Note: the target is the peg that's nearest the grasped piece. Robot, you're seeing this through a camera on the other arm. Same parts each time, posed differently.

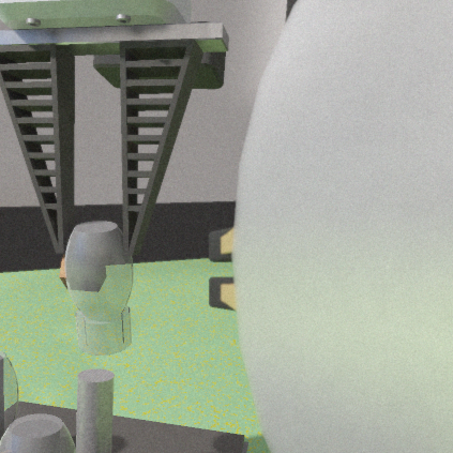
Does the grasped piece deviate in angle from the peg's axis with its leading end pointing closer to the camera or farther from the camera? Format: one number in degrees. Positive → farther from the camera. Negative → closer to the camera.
10
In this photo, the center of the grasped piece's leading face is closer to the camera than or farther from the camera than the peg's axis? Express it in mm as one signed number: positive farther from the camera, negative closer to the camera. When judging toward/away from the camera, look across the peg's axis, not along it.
11
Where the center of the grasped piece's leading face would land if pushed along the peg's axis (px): (104, 365)
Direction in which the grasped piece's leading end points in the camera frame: [0.00, 0.93, 0.37]

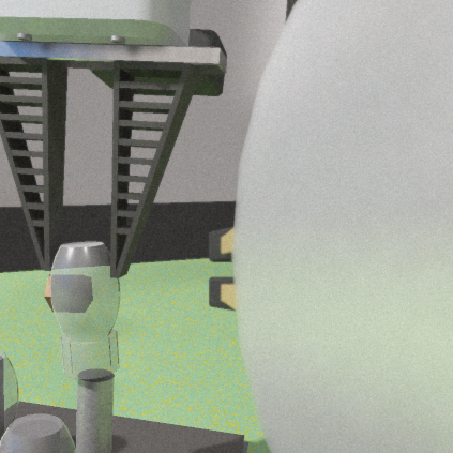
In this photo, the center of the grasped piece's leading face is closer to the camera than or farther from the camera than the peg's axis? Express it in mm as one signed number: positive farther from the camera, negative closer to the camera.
1
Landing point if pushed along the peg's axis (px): (91, 374)
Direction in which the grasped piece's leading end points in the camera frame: [0.03, 0.98, 0.20]

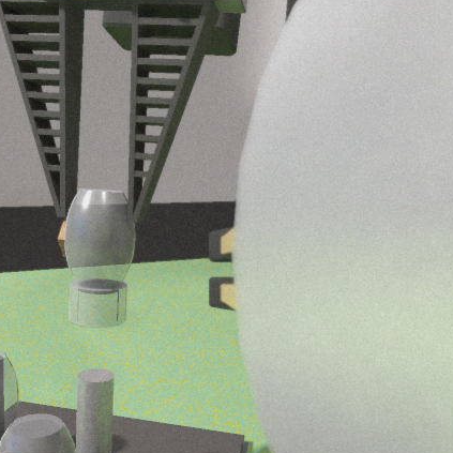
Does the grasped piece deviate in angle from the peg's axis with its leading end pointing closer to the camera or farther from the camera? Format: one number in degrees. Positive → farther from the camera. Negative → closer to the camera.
0
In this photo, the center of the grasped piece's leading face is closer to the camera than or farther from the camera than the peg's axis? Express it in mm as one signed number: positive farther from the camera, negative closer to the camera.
0
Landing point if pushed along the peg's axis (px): (96, 375)
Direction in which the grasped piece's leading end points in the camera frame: [-0.07, 0.98, 0.19]

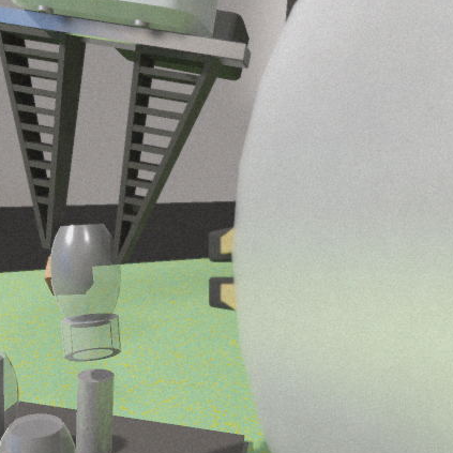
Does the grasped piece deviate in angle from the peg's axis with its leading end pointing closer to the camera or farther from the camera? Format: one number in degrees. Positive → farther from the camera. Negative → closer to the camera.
-7
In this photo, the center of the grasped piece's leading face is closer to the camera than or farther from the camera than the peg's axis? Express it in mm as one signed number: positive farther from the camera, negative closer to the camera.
-3
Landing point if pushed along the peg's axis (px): (92, 378)
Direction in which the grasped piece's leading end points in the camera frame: [0.06, 0.99, 0.10]

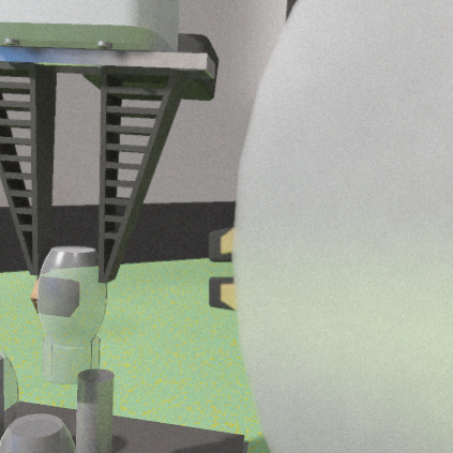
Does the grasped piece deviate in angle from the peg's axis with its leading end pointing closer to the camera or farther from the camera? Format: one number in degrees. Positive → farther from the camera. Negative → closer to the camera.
0
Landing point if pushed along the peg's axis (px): (71, 374)
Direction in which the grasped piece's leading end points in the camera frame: [-0.07, 0.98, 0.19]

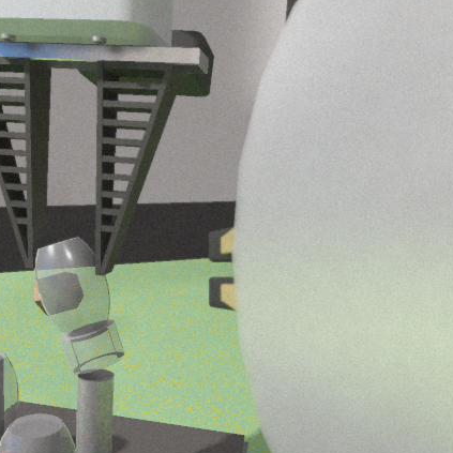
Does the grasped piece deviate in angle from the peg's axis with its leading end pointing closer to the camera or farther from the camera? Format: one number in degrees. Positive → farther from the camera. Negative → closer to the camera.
-5
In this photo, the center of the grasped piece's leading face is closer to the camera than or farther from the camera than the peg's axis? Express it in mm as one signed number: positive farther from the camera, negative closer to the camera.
2
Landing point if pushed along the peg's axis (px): (98, 373)
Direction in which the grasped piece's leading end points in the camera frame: [0.28, 0.95, 0.16]

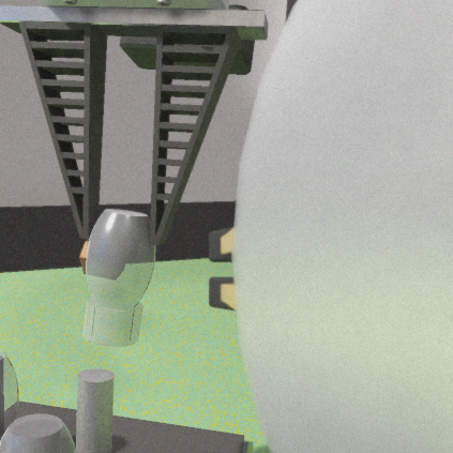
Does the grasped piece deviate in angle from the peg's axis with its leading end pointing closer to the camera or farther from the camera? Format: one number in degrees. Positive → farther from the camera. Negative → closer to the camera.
2
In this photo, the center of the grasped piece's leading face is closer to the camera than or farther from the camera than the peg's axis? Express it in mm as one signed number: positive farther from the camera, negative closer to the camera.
2
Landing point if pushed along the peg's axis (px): (109, 373)
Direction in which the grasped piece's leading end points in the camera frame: [-0.16, 0.97, 0.20]

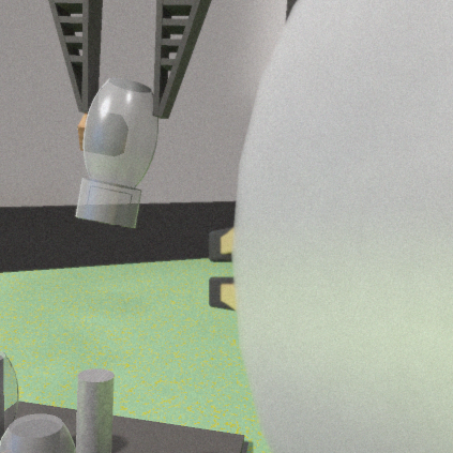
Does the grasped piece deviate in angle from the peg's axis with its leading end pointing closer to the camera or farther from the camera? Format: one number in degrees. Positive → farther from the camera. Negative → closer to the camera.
-4
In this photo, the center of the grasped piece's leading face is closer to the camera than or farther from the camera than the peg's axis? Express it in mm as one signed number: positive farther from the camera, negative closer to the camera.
-6
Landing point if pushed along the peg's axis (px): (100, 380)
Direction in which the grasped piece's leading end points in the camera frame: [-0.19, 0.98, 0.08]
